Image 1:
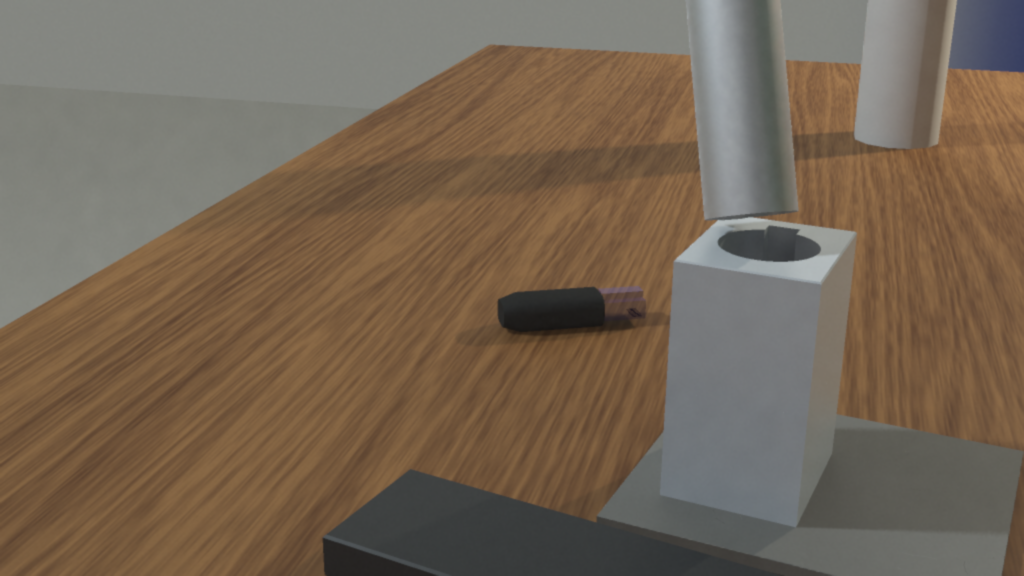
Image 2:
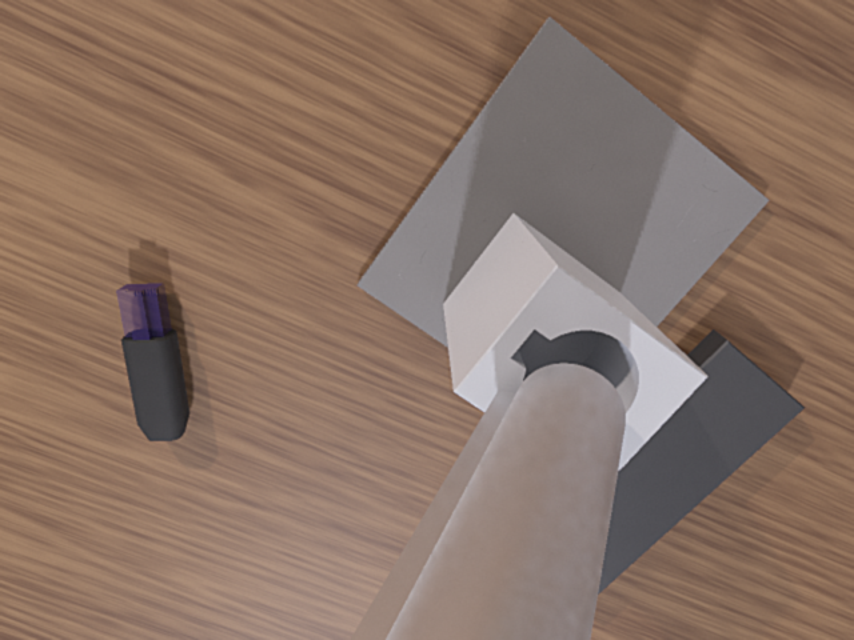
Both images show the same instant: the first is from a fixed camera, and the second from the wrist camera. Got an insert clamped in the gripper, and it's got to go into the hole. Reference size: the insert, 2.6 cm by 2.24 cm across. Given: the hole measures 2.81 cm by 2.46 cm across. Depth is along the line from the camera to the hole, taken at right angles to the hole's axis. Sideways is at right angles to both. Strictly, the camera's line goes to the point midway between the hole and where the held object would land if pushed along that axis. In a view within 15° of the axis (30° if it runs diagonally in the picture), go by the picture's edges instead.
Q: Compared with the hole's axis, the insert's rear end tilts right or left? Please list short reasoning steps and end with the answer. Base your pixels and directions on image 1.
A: Tip at (751, 215)
50 mm back along its center line: (733, 9)
If it were straight, that would be at (768, 4)
The difference has a component of 36.0 px left
At about 4.34 px/mm, that's 36.0 / 4.34 = 8.3 mm
Its rear end leans asin(8.3 / 50) = 10° that way, so its tip points right
Final answer: Left

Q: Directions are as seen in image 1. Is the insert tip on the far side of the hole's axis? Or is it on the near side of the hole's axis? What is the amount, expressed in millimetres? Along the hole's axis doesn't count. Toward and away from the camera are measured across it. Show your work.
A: Image 1: tip at (751, 215), hole at (768, 245)
Image 2: tip at (568, 414), hole at (580, 384)
Let g be the gap along the axis, d the offset away from image 1's camera, and s the offset to the right in image 1
s ≈ -4.8 mm
In image 1 it looks 6.8 mm out along the axis: 0.95 g + 0.31 d = 6.8
In image 2 it looks 4.0 mm out along the axis: 0.47 g - 0.71 d - 0.52 s = 4.0
Solving: g = 6.5 mm, d = 2.2 mm
Final answer: 2.2 mm to the far side

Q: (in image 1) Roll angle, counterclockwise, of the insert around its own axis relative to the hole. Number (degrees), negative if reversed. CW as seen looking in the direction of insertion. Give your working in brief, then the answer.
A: Across its tip, its midline runs from (707, 219) to (794, 212)
Matched to the hole, that would run from (707, 220) to (796, 210)
So it's rolled about 36° counterclockwise
Final answer: 36

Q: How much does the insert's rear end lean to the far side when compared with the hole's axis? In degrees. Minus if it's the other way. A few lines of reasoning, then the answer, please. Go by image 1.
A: If it were straight, the insert would be seen about 73° from end-on
It's seen about 92° from end-on
Its rear end leans 92 - 73 = 19° to the far side, so its tip points to the near side
Final answer: 19
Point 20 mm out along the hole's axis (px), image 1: (775, 164)
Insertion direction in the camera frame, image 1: [-0.01, 0.94, 0.35]
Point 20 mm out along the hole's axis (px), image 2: (607, 430)
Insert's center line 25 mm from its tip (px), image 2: (545, 482)
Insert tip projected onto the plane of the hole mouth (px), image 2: (561, 400)
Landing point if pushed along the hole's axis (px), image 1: (749, 241)

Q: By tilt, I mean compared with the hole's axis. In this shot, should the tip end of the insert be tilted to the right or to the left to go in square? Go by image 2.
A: It should be tilted to the left.

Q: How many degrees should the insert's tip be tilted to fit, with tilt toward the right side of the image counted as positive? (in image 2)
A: -19°

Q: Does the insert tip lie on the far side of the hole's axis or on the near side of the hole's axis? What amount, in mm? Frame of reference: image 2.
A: 1.3 mm to the far side

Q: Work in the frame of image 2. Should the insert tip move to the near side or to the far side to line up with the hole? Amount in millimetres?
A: 1.3 mm to the near side
